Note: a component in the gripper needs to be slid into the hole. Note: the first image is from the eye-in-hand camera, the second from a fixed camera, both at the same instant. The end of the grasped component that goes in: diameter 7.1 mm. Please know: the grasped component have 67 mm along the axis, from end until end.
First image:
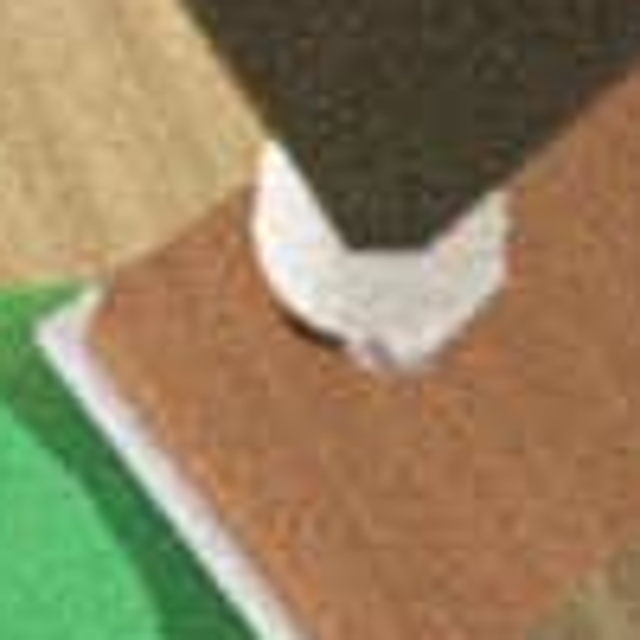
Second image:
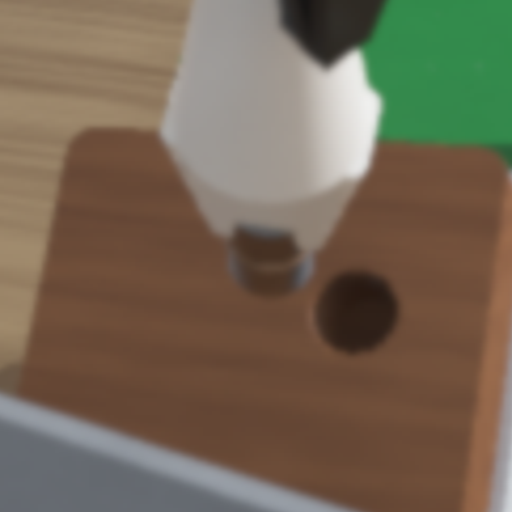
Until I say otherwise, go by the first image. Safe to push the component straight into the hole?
No. Tilt the component's rear end 19 deg to the right and 3 deg toward the bottom of the picture, pivoting on its tip. Shift the component 2.6 mm to the left and 4.4 mm toward the top of the picture. Then push it straight in.
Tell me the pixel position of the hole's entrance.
(329, 304)
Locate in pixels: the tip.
(394, 330)
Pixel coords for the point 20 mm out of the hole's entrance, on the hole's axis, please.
(403, 226)
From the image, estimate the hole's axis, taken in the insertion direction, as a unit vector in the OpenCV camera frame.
[-0.25, 0.20, 0.95]
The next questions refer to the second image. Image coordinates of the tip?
(270, 263)
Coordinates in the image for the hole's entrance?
(354, 312)
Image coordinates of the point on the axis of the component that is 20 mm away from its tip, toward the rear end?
(270, 131)
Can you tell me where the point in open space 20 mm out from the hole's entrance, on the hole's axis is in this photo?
(291, 230)
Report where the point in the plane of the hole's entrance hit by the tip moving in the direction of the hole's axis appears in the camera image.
(299, 299)
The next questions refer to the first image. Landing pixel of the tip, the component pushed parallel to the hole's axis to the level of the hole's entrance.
(361, 360)
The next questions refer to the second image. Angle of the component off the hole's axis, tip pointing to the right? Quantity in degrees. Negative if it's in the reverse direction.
-16
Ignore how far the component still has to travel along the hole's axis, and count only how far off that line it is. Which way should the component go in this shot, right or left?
It should go right.
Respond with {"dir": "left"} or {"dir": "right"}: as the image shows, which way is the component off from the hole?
{"dir": "left"}
